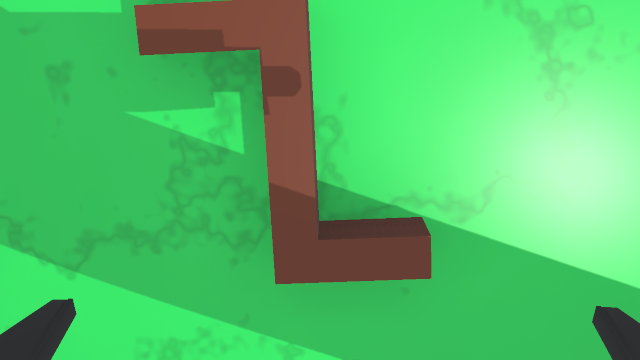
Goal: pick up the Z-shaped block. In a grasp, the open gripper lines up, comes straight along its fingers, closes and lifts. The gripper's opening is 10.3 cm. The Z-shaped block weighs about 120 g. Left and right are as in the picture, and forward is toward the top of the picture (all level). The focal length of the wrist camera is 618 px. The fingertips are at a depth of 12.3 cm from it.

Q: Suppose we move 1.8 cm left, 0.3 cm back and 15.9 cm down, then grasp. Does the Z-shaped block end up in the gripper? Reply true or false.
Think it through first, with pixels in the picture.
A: Open fingertips: (180, 162) and (408, 165)
Their height above the table: 1.5 cm
Way in: clear.
The fingers overlap it by 1.5 cm from their tips.
Width at the pads: 1.9 cm
Once gripped, the pads press on it head-on.
Weight: about 120 g
Center of mass: (291, 142)
The pads can hold that.
Answer: true

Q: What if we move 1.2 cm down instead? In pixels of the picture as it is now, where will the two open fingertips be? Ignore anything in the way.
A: (97, 283) and (571, 289)

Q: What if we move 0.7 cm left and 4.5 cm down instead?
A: (118, 235) and (499, 239)

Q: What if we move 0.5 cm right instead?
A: (98, 306) and (618, 313)
